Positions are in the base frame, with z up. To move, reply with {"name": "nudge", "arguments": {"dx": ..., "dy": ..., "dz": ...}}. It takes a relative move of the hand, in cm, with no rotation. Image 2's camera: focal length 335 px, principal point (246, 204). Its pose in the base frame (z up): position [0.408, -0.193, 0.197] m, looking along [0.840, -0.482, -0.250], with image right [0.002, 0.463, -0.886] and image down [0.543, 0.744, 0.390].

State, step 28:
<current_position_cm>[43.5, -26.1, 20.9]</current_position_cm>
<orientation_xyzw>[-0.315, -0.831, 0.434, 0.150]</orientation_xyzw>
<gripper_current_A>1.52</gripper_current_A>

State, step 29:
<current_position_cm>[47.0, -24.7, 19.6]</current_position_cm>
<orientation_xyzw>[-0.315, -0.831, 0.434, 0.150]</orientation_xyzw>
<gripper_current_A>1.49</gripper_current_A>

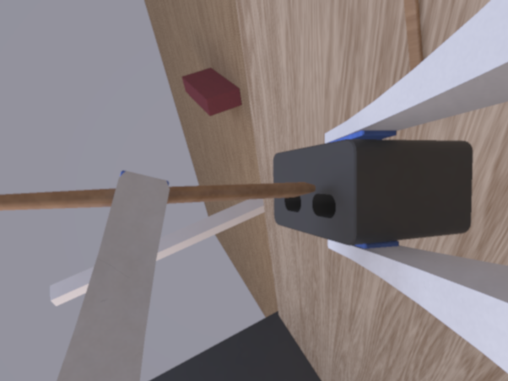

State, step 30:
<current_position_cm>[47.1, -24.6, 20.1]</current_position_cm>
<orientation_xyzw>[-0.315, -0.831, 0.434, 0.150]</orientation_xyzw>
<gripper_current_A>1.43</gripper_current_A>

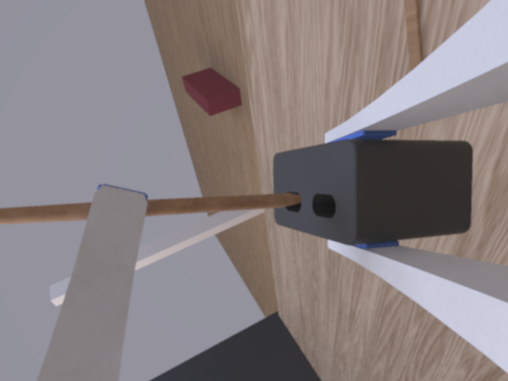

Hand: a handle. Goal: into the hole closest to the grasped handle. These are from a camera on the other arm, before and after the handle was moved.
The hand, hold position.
{"name": "nudge", "arguments": {"dx": 0.0, "dy": 0.0, "dz": 0.0}}
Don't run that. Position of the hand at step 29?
[47.0, -24.7, 19.6]
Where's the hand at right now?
[47.1, -24.6, 20.1]
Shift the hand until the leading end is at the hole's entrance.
{"name": "nudge", "arguments": {"dx": 0.4, "dy": 0.4, "dz": -0.8}}
